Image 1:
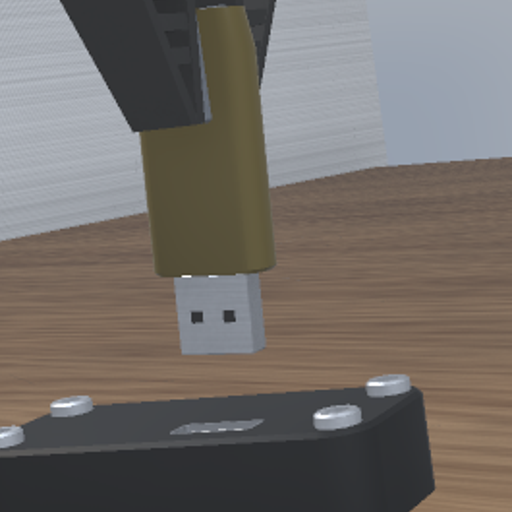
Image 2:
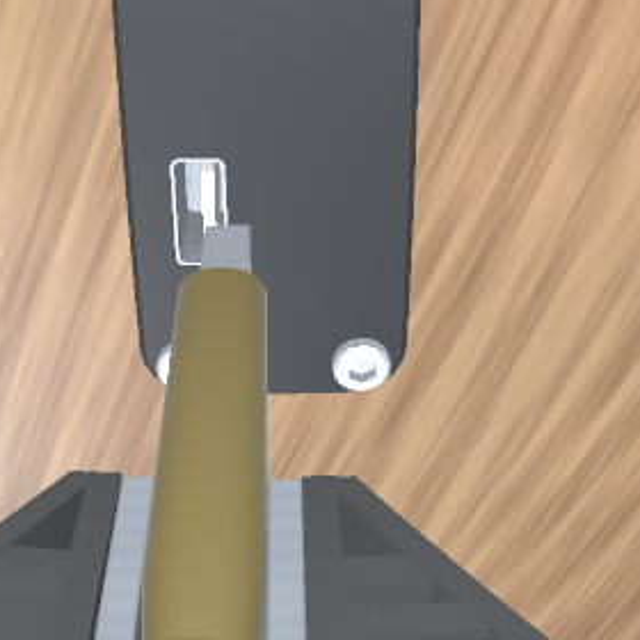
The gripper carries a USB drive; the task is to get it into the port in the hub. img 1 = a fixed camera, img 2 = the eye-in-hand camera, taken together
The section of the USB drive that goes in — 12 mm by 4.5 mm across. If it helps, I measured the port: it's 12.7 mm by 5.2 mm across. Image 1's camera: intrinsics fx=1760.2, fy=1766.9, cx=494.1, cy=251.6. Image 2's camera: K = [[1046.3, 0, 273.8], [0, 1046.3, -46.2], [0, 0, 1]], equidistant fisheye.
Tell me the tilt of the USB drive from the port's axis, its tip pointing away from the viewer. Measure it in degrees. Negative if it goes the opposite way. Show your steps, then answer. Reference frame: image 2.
If it were straight, the USB drive would be seen about 32° from end-on
It's seen about 35° from end-on
Its rear end leans 35 - 32 = 3° away from the viewer, so its tip points toward the viewer
So: -3

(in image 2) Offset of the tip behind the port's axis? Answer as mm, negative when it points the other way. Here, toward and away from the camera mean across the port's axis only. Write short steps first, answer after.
Image 2: tip at (228, 273), port at (200, 213)
Image 1: tip at (224, 351), port at (216, 427)
Let g be the gap along the axis, d the offset away from image 2's camera, and s the offset to the right in image 2
s ≈ 3.6 mm
In image 2 it looks 5.7 mm out along the axis: 0.49 g + 0.87 d - 0.03 s = 5.7
In image 1 it looks 10.8 mm out along the axis: 0.98 g - 0.11 d + 0.16 s = 10.8
Solving: g = 10.5 mm, d = 0.8 mm
So: 0.8
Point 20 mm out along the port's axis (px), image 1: (197, 293)
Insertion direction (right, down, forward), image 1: [0.13, 0.99, 0.12]
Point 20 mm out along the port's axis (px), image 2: (186, 316)
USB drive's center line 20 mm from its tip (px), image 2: (220, 405)
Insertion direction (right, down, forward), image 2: [0.00, -0.26, 0.97]
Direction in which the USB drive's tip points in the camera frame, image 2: [0.00, -0.30, 0.95]
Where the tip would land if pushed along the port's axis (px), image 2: (232, 222)
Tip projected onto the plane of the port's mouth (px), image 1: (234, 421)

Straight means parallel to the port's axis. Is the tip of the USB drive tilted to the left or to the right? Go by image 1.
The tip is tilted to the left.

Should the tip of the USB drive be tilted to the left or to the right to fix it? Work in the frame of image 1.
The tip should be tilted to the right.
